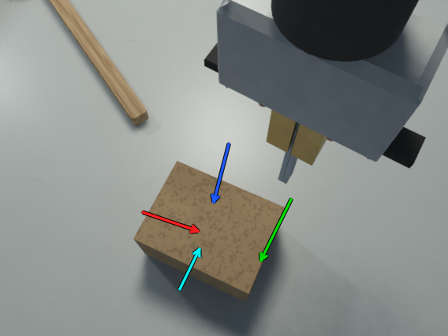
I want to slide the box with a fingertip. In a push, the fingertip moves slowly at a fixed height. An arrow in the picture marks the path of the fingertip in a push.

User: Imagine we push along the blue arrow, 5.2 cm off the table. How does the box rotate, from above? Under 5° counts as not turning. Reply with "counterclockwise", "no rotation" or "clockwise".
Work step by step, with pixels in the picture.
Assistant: The push goes from (228, 143) to (213, 201).
In the picture, it goes mostly down.
The center of mass is at (211, 231). Projected to the push's height, it's at (210, 224).
The push's line passes through the center of mass.
Pushing down, through the center of mass, slides it with almost no turn.
Answer: no rotation
